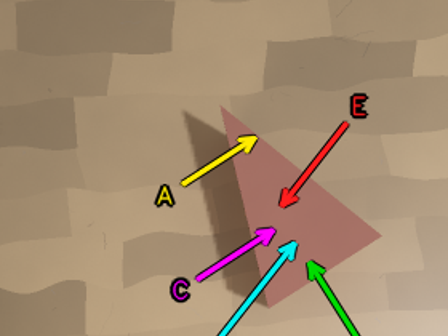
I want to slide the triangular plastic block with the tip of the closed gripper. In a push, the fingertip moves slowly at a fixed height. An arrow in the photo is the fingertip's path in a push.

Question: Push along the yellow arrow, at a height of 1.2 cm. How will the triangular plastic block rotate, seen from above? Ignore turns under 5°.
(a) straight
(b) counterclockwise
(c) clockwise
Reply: c
